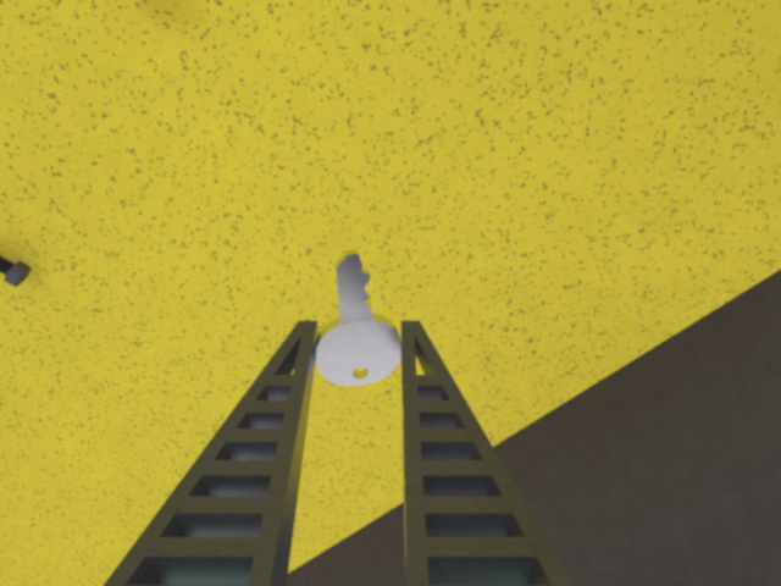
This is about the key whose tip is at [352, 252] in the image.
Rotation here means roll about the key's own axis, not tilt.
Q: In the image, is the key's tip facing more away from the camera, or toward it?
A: Toward

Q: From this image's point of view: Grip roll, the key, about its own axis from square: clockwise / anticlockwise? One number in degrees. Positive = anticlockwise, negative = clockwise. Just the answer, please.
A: 11
